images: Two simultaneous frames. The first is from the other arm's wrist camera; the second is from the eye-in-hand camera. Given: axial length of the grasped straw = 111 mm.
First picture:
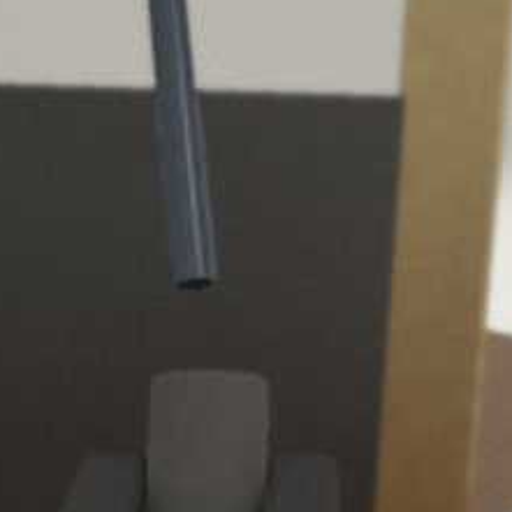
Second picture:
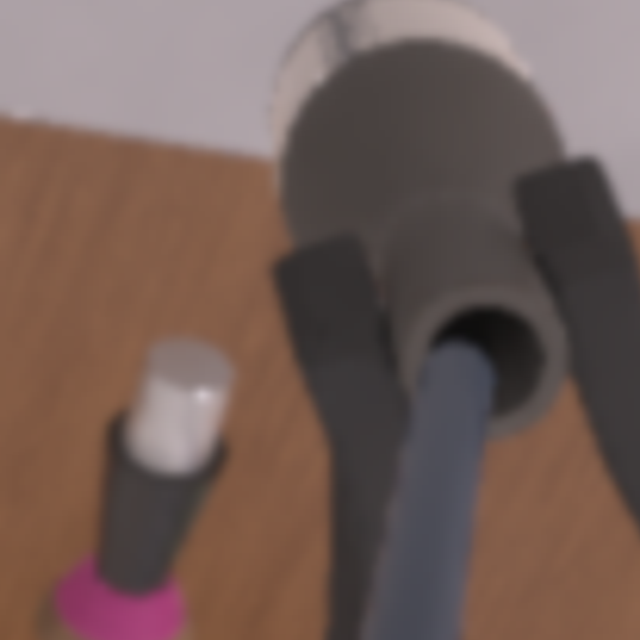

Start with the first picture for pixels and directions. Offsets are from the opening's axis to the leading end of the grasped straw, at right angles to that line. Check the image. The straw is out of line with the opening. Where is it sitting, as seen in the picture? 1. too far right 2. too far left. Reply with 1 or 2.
2
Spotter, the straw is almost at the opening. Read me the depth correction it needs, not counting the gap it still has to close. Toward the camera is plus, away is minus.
+3 mm
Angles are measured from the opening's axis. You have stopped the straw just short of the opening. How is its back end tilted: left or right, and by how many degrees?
Left, 7°
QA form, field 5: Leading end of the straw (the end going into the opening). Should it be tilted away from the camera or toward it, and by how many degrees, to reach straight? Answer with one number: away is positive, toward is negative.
3°
